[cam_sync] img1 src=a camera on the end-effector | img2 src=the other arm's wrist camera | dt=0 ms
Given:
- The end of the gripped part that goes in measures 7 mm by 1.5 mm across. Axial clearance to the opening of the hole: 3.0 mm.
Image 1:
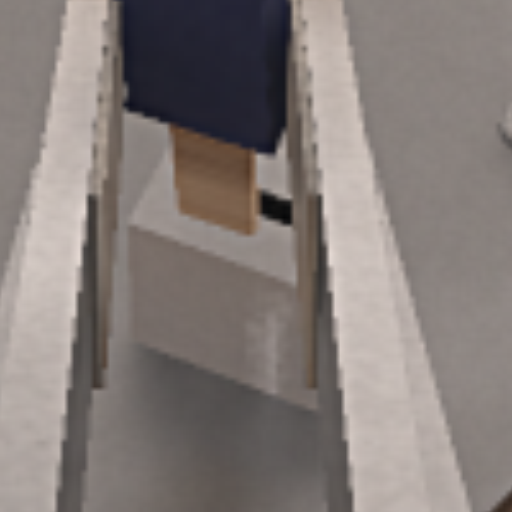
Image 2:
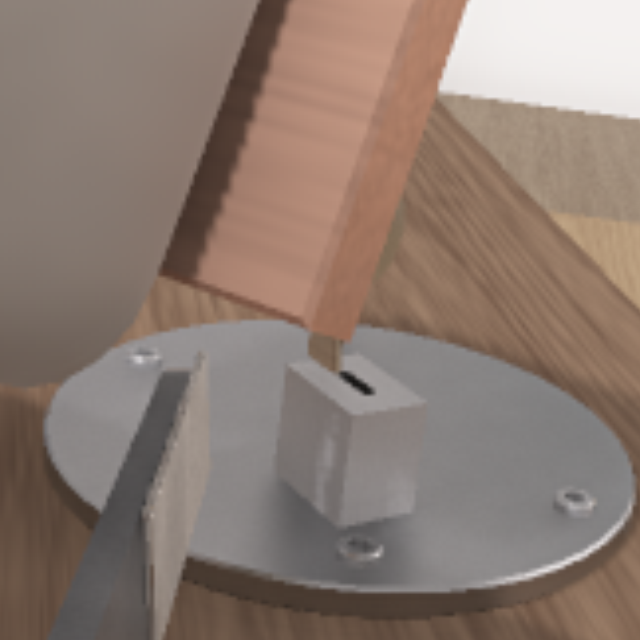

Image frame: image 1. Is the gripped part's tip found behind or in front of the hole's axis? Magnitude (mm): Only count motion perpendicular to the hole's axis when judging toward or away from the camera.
4.0 mm in front
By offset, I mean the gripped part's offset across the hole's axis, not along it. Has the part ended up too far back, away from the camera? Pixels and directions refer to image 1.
No
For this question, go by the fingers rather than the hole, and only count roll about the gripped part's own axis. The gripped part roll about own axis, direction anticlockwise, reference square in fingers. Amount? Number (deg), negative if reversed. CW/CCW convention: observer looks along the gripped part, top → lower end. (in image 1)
-22
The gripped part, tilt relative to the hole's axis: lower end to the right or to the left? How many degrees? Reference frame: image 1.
3 deg right
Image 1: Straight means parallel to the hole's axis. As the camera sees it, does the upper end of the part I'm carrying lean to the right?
No
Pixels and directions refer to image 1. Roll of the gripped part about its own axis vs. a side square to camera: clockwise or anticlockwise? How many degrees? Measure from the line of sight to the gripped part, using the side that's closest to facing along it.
26 deg clockwise
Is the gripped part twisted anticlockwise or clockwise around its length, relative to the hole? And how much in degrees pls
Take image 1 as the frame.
1 deg anticlockwise
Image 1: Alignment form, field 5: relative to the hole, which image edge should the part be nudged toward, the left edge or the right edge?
Right edge
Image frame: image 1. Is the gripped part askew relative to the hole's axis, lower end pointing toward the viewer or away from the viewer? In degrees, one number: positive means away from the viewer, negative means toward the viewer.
4
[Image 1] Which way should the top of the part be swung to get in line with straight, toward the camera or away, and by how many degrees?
Away from the camera, 4°
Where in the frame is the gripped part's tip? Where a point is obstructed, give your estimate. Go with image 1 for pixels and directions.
(218,217)
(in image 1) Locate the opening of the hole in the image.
(255,201)
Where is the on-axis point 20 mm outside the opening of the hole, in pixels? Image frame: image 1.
(258,40)
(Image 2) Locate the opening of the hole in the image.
(356,383)
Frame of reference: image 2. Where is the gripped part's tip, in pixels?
(324,363)
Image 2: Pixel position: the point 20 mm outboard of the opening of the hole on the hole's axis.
(374,248)
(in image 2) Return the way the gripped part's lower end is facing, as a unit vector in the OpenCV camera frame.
[-0.05, 0.97, 0.23]
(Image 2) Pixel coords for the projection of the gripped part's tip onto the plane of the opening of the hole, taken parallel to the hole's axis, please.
(322,383)
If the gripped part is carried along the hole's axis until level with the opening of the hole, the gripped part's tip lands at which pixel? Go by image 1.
(218,240)
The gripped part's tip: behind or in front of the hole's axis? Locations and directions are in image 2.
In front
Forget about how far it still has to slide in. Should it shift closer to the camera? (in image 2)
No
